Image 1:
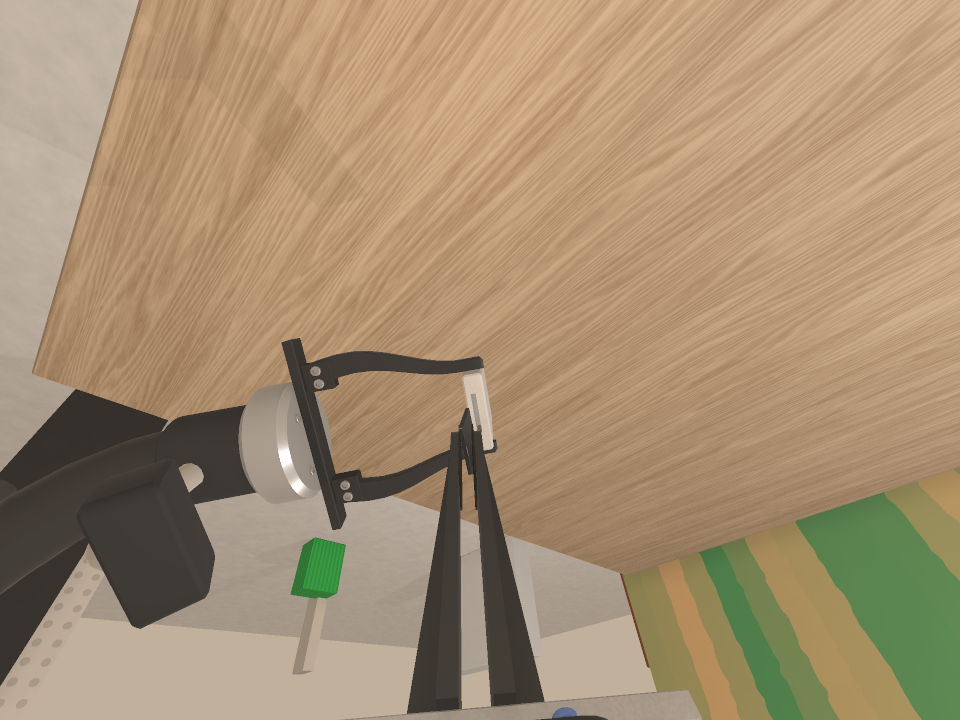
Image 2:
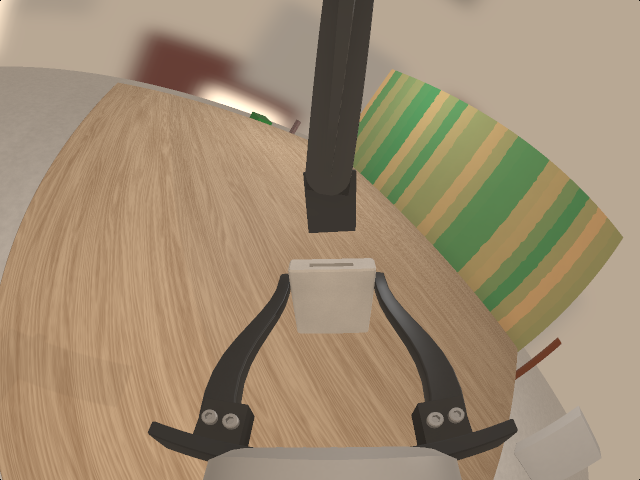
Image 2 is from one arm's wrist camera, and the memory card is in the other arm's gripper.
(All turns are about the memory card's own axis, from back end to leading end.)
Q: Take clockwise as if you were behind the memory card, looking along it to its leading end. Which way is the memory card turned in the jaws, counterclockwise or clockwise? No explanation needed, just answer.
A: Counterclockwise
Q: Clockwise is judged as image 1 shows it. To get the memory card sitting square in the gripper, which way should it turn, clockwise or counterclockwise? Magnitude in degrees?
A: Clockwise, 10°
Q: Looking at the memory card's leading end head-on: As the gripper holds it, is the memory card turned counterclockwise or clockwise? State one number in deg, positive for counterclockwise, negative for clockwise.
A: -10
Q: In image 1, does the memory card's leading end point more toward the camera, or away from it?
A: Away
